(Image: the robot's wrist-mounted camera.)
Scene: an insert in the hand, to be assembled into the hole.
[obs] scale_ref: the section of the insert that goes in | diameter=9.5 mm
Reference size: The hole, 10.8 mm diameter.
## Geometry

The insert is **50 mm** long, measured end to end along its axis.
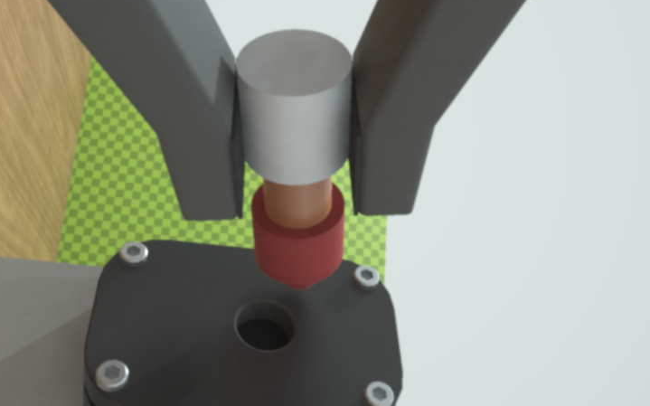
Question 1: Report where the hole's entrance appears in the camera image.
x=265, y=324
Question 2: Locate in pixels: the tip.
x=299, y=277
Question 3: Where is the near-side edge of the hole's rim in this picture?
x=259, y=348
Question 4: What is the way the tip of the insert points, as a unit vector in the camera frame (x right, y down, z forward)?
[0.01, 0.76, 0.65]
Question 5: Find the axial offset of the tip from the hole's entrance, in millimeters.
4 mm
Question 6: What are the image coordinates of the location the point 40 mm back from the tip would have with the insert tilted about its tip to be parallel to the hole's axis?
x=346, y=114
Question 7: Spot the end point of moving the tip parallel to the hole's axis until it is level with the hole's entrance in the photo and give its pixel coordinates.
x=296, y=290
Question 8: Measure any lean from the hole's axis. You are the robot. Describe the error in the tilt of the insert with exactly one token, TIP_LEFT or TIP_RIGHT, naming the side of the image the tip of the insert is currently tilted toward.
TIP_RIGHT
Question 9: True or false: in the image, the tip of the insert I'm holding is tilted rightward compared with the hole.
True
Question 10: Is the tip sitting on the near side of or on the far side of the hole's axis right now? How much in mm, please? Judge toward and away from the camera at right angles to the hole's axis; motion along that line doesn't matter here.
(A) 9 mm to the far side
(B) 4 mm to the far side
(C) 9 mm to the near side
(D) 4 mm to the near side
A
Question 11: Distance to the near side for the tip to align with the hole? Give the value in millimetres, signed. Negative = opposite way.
9
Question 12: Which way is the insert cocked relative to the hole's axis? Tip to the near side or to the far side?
Far side
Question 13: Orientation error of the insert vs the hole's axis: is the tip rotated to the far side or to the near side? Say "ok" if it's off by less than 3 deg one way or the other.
ok
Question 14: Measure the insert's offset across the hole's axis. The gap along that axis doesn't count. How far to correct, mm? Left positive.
4 mm
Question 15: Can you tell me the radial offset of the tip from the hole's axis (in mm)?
10 mm
